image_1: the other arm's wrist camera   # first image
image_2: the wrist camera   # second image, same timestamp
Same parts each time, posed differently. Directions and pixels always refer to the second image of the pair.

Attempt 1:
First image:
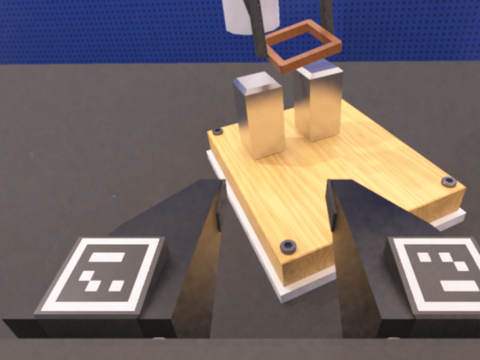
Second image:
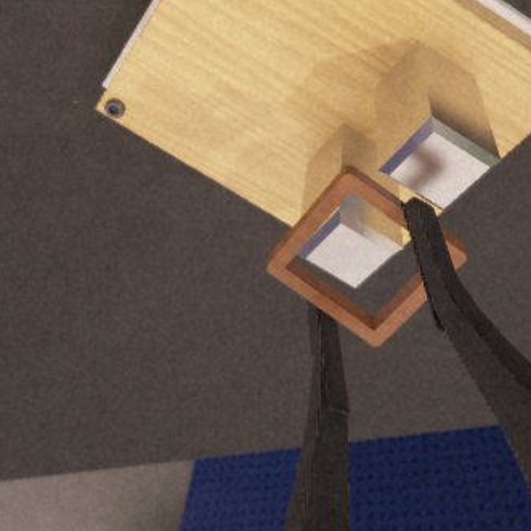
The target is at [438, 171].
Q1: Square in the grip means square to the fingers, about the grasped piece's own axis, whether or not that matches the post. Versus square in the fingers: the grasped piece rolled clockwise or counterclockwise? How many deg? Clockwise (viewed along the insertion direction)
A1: counterclockwise, 1°
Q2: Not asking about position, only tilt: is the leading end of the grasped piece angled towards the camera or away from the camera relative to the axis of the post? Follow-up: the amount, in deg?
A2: away, 11°
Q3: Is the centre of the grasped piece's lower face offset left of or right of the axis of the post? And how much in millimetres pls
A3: left, 18.1 mm
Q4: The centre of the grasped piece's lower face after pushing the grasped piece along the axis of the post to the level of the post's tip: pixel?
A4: [362, 209]
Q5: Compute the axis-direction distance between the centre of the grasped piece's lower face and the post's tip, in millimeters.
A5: 13.3 mm

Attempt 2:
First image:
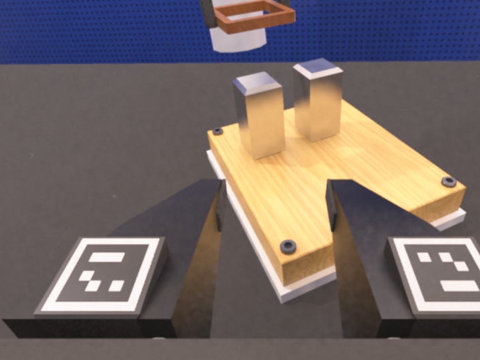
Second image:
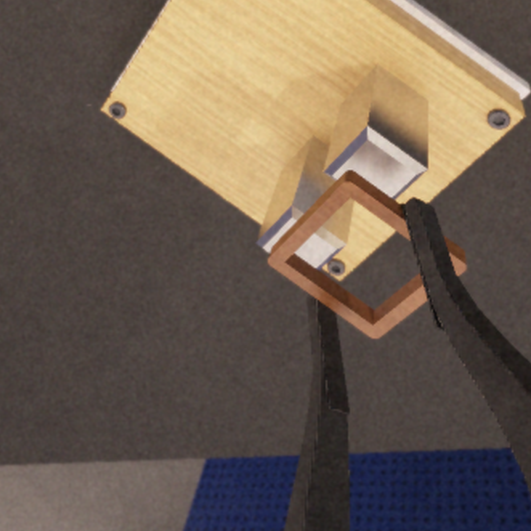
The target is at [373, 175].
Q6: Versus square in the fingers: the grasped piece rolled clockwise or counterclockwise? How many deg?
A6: 0°
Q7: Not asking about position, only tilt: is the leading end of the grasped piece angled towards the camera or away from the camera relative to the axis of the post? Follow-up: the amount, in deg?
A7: 0°
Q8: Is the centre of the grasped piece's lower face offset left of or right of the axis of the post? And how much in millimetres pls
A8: 0.0 mm
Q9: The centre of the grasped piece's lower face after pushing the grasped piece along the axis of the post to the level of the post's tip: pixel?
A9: [373, 175]
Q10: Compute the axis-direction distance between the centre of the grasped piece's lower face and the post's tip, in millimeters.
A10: 28.8 mm

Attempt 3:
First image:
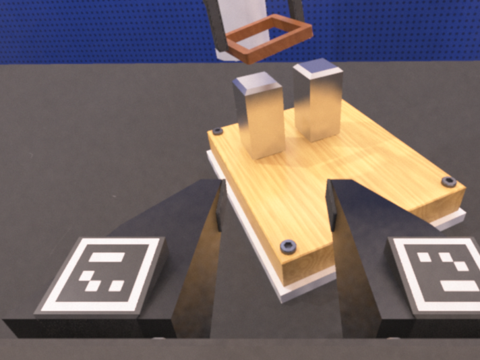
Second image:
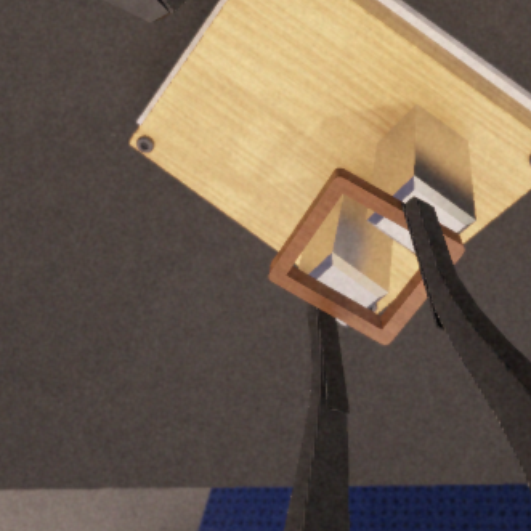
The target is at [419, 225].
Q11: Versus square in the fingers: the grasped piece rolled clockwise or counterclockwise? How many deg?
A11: counterclockwise, 6°
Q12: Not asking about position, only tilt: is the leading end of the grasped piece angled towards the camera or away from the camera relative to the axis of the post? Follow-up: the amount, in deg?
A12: away, 7°
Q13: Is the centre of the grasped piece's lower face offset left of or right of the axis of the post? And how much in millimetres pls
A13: left, 12.7 mm
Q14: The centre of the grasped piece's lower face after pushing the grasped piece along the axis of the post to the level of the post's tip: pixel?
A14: [371, 189]
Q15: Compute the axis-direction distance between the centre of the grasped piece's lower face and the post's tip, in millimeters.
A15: 23.1 mm

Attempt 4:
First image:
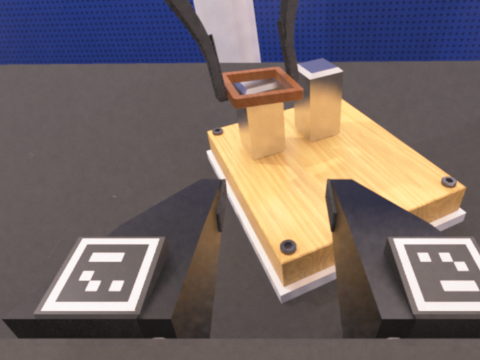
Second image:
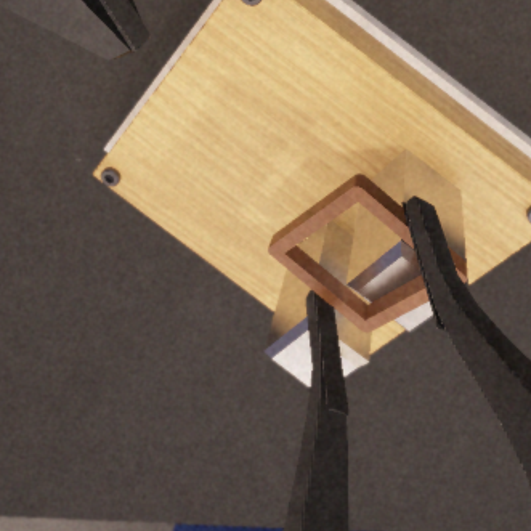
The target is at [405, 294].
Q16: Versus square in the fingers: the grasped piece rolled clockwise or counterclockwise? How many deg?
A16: clockwise, 6°
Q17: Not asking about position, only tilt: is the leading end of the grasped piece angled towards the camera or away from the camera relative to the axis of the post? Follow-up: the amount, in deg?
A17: towards, 4°
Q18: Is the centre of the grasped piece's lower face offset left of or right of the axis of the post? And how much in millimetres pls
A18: left, 9.7 mm
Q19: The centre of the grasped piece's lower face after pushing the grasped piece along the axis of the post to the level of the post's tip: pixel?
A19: [365, 244]
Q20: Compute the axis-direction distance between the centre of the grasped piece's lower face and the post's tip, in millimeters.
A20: 1.6 mm

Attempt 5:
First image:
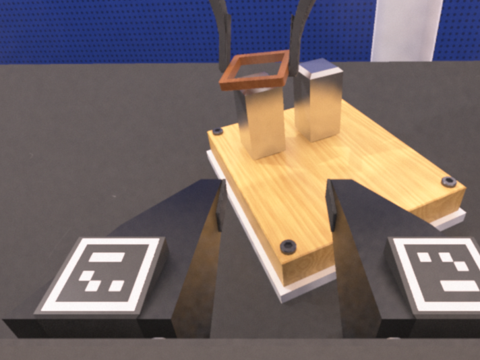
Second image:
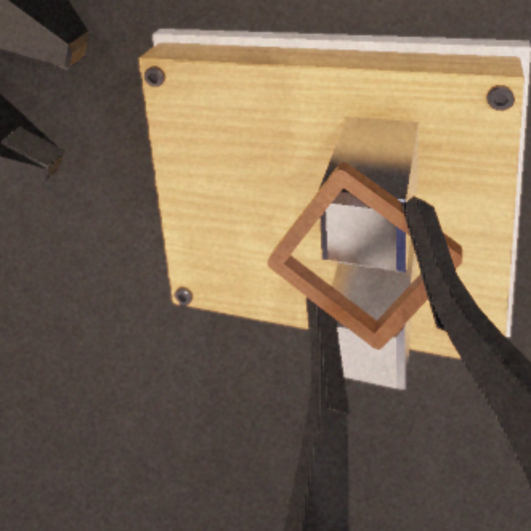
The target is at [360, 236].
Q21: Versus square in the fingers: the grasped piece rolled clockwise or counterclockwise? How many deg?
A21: counterclockwise, 5°
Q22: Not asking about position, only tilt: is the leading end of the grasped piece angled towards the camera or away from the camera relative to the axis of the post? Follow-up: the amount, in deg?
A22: away, 7°
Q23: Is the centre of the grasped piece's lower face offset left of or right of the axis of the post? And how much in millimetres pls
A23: right, 1.1 mm
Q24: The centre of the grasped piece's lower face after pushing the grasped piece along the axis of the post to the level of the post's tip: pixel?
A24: [363, 243]
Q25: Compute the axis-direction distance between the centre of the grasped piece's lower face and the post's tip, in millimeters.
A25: 2.5 mm
